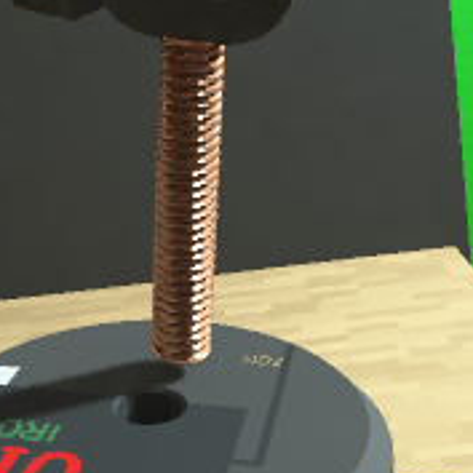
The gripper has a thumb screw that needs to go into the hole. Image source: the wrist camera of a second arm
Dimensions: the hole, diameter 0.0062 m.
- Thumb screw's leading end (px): [180, 349]
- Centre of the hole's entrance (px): [149, 405]
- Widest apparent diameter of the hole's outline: 67 px
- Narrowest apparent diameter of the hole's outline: 33 px
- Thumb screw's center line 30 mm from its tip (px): [191, 62]
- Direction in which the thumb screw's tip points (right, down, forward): [-0.02, 0.95, 0.32]
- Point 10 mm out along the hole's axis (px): [146, 302]
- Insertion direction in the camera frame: [0.03, 0.99, 0.16]
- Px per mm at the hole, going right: 10.8
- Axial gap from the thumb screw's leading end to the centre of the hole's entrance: 1.9 mm
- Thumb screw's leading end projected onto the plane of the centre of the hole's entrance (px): [181, 367]
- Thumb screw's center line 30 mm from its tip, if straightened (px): [171, 49]
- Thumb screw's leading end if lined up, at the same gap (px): [149, 385]
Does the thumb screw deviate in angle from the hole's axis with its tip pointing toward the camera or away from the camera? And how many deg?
Away, 9°
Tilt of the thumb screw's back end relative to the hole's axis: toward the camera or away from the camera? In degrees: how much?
Toward, 9°
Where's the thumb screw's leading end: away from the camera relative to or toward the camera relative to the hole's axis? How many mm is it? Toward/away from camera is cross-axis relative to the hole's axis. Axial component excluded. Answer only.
Away, 7.3 mm
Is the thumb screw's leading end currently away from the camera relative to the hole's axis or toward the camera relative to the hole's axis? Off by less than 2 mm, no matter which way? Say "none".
Away
